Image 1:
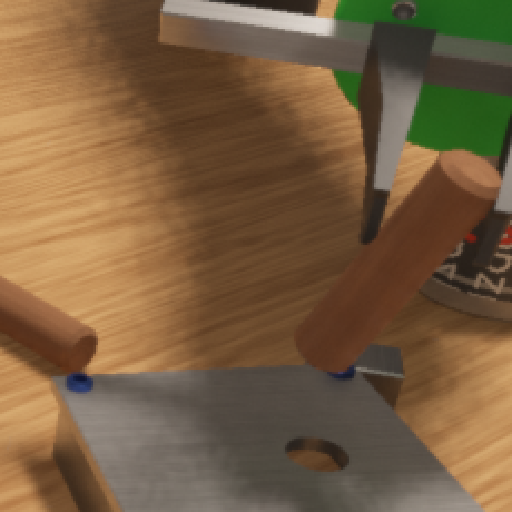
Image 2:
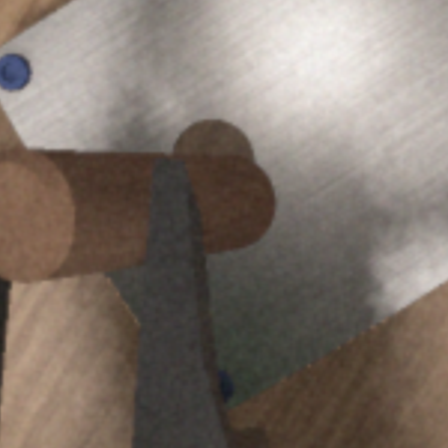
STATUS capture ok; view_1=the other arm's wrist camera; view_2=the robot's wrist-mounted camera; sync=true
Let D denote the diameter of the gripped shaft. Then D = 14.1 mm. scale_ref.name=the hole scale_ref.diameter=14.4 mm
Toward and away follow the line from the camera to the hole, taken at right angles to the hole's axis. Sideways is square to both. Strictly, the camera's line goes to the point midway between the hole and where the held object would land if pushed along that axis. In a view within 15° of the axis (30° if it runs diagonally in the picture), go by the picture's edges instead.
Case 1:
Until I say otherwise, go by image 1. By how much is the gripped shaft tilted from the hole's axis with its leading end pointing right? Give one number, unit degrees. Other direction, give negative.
-21

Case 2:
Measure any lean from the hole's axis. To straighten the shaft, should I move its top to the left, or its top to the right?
Top to the left
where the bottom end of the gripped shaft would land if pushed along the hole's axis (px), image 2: [246, 180]
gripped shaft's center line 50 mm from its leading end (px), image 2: [25, 215]

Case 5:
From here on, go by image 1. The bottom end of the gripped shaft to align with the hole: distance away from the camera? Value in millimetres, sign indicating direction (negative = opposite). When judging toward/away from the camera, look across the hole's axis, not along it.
-3.5

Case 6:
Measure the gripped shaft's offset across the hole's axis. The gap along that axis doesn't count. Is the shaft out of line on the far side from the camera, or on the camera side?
On the far side from the camera, 3.5 mm.
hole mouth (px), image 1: [317, 454]
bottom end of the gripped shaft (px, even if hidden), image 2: [236, 201]
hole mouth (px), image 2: [212, 160]
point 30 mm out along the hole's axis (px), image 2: [191, 183]
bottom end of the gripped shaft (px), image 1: [317, 354]
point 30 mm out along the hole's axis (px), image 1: [350, 339]

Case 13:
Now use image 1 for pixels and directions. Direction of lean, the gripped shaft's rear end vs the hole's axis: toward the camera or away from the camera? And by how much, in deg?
toward, 6 degrees

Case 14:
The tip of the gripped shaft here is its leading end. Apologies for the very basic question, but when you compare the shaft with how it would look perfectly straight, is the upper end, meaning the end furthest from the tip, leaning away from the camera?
No
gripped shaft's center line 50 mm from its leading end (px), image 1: [467, 179]
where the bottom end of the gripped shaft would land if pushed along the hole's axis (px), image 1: [293, 440]
